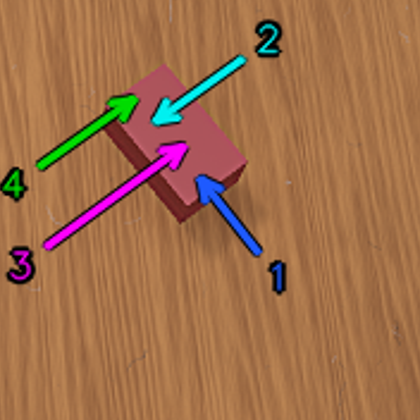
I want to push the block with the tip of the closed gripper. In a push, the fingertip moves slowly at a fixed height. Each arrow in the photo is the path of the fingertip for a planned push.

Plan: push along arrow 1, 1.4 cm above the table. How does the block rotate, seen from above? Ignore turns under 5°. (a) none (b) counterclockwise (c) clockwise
a
